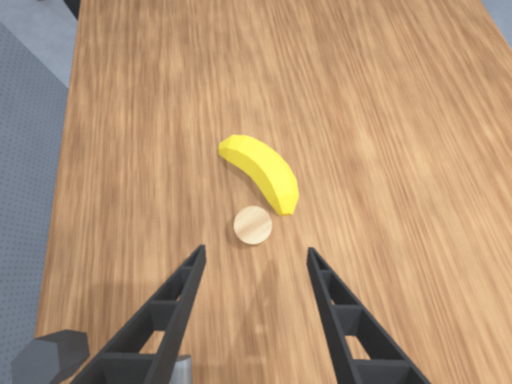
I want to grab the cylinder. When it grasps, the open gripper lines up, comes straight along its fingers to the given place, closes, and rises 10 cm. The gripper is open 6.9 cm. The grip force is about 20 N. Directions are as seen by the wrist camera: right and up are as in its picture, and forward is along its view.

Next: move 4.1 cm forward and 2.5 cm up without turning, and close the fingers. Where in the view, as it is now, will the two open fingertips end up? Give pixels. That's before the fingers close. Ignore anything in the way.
(215, 211) and (296, 213)

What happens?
It's held firmly, and lifts cleanly.

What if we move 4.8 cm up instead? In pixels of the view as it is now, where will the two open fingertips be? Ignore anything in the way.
(205, 183) and (307, 185)

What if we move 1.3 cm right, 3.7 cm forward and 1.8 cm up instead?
(230, 220) and (312, 221)
